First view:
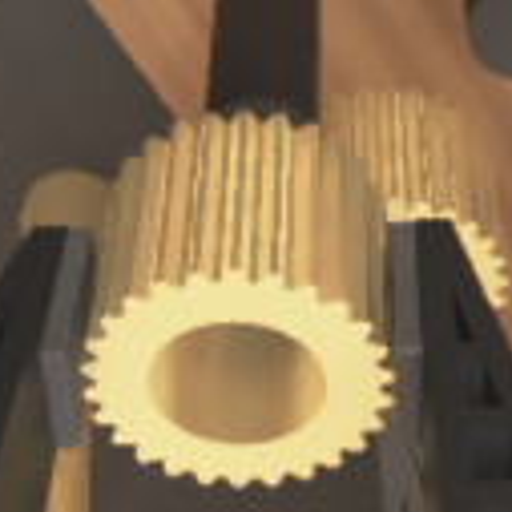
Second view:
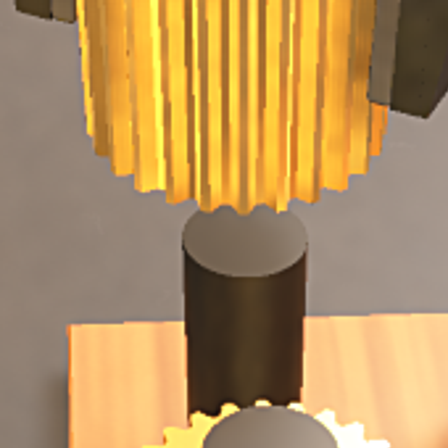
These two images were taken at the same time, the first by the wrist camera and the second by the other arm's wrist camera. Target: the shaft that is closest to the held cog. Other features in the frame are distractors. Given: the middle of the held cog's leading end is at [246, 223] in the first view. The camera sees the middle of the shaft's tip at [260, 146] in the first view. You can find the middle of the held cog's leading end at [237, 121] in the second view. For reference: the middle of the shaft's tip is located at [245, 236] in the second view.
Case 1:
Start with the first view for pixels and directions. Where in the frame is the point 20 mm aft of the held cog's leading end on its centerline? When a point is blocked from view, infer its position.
[238, 360]
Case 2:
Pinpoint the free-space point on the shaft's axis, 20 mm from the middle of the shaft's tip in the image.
[254, 268]
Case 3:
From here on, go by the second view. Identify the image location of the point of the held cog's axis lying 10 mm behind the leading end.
[237, 28]
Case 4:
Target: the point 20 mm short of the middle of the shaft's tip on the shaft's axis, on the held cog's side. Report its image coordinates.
[245, 64]
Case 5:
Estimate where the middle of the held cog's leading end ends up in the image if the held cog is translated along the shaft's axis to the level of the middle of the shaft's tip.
[237, 232]
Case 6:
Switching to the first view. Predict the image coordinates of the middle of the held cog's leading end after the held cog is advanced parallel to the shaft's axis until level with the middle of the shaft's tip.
[250, 144]
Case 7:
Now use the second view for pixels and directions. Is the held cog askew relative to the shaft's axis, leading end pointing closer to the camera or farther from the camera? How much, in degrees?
0 deg
